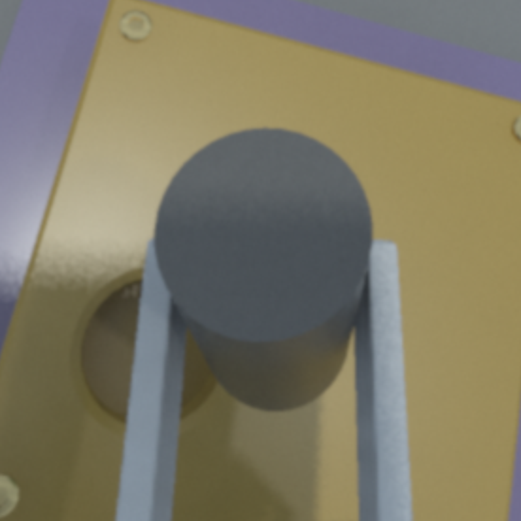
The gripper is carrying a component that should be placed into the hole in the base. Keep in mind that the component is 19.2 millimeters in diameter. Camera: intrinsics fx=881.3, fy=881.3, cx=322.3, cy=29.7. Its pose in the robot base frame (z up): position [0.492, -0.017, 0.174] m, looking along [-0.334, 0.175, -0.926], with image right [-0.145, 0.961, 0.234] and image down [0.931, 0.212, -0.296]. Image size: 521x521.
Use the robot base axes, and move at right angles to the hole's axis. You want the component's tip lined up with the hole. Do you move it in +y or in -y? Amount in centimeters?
-y, 1.4 cm

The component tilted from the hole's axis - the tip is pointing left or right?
right

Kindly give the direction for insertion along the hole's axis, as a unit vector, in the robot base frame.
[0.00, 0.00, -1.00]

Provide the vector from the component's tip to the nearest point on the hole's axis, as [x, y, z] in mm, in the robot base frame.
[5.0, -13.9, 0.0]

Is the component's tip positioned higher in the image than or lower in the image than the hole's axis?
higher

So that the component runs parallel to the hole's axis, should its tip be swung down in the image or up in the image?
up
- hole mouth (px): (155, 350)
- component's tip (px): (277, 333)
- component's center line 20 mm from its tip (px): (272, 296)
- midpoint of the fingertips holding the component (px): (272, 268)
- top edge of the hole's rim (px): (159, 275)
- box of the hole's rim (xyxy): [81, 276, 226, 428]
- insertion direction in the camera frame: [-0.23, 0.30, 0.93]
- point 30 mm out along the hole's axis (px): (169, 360)
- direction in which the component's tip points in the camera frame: [-0.02, 0.50, 0.86]

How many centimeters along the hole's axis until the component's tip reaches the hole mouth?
Unclear from nearly end-on: probably 0.9 to 2.4 cm. A side view would settle it.
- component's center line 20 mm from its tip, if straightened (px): (310, 337)
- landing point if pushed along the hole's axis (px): (250, 329)
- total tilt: 17.5°
